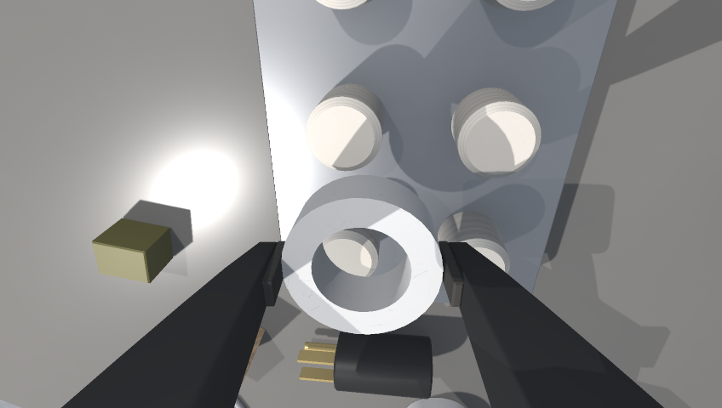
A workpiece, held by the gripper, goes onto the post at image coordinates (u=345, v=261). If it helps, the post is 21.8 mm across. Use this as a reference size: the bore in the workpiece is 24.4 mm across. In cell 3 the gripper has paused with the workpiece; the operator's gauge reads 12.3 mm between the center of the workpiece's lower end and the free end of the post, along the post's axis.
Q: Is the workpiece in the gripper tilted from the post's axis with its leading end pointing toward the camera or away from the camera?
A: away
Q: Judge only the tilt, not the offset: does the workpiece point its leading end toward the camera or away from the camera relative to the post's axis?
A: away
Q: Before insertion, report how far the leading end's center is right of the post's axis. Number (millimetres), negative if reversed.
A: 4.7
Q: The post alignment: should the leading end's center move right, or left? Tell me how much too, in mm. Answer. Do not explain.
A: 4.7 mm left
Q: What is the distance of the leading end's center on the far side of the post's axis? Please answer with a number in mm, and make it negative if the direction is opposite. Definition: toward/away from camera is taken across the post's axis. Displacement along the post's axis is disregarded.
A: -18.2
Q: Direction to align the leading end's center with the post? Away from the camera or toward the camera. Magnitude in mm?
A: 18.2 mm away
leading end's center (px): [365, 240]
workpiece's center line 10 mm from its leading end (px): [362, 259]
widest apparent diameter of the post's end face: 53 px
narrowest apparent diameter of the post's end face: 42 px
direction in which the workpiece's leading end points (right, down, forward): [0.08, -0.41, 0.91]
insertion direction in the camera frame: [0.11, -0.48, 0.87]
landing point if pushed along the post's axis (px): [369, 218]
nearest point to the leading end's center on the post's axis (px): [339, 285]
